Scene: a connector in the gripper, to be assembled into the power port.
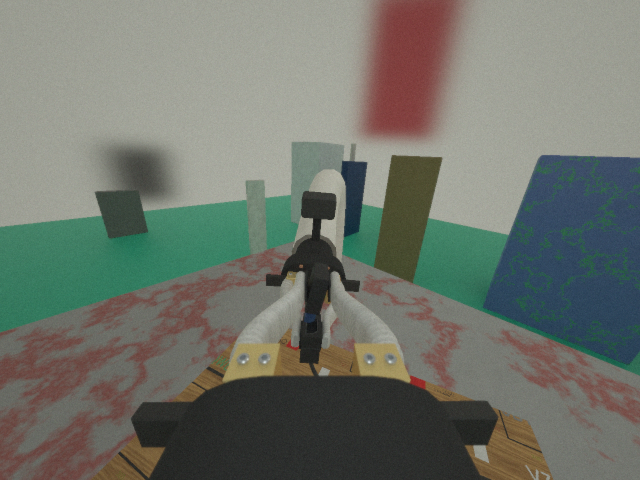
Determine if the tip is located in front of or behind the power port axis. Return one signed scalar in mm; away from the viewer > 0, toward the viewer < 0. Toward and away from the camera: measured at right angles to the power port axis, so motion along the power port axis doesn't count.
-8

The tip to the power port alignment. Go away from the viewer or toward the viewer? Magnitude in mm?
8 mm away

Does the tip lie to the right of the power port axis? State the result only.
No

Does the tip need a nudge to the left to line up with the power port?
No

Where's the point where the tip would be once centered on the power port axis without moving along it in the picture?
(313, 307)

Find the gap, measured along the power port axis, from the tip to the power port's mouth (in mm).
18

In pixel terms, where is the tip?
(309, 313)

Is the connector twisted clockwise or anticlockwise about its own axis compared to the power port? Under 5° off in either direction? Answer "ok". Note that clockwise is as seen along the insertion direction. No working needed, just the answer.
ok

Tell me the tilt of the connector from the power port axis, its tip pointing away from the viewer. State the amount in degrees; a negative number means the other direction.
3

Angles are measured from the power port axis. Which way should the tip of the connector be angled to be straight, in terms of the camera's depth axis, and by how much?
Toward the camera, 3°

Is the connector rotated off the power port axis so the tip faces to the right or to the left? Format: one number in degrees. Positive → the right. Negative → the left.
-9

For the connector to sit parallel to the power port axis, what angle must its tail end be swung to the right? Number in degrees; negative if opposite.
-9

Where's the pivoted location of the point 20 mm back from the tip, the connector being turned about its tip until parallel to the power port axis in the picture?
(311, 292)

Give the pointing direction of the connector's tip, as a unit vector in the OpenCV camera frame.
[-0.23, 0.89, 0.39]

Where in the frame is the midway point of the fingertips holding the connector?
(317, 280)

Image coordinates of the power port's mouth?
(311, 324)

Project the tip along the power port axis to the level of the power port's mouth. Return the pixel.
(308, 331)
